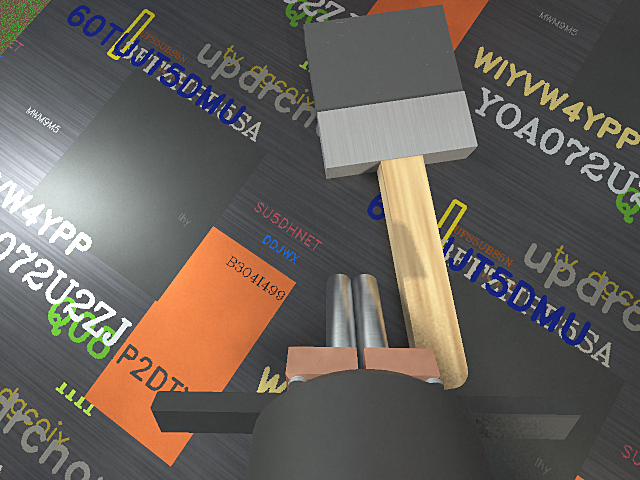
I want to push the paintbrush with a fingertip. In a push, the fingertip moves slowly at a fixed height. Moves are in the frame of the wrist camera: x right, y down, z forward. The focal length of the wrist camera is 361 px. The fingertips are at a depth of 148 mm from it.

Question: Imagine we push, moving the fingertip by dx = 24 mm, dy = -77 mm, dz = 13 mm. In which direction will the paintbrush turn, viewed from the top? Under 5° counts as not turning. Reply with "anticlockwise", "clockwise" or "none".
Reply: none
